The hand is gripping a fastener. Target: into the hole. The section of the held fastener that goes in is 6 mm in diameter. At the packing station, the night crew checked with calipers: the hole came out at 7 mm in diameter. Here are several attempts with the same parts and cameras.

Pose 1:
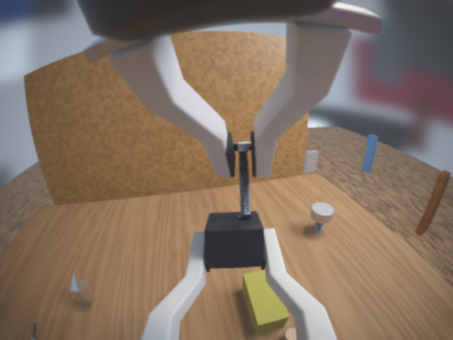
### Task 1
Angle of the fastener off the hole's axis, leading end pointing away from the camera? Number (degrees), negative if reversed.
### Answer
0
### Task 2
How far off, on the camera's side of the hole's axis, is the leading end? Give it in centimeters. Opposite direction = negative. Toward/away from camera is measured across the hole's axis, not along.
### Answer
-0.06
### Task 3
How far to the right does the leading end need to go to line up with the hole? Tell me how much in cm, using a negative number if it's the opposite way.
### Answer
-0.13

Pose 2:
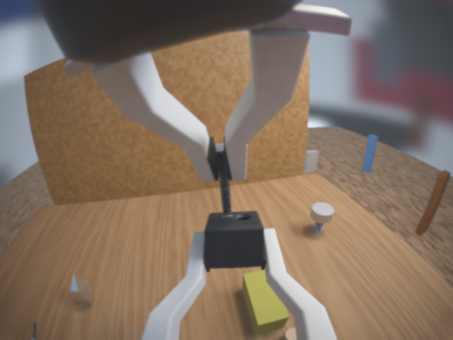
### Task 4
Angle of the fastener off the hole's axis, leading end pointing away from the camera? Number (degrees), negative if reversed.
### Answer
-22
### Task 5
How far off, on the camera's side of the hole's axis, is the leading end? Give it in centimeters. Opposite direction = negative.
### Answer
0.67
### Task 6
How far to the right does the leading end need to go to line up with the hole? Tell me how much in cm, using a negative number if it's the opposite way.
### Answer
0.83

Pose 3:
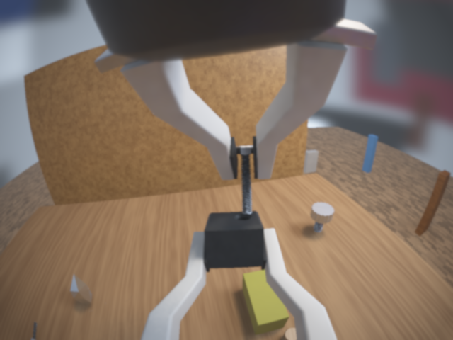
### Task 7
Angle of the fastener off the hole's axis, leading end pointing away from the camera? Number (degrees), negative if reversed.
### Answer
0
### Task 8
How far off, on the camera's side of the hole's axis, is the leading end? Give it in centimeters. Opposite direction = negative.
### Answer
-0.63
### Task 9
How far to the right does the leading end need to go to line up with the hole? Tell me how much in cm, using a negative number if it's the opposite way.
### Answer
-0.23

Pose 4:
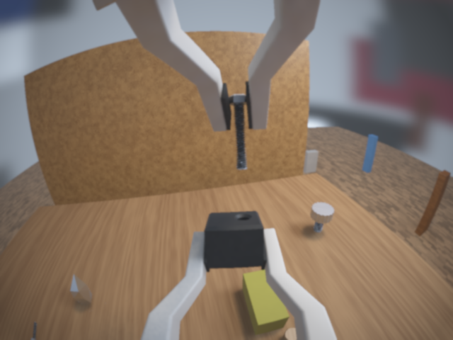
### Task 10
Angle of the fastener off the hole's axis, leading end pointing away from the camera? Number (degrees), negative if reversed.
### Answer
0
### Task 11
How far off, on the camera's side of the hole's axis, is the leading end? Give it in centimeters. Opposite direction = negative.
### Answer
0.00
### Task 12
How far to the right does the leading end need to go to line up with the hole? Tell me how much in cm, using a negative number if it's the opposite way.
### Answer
0.00
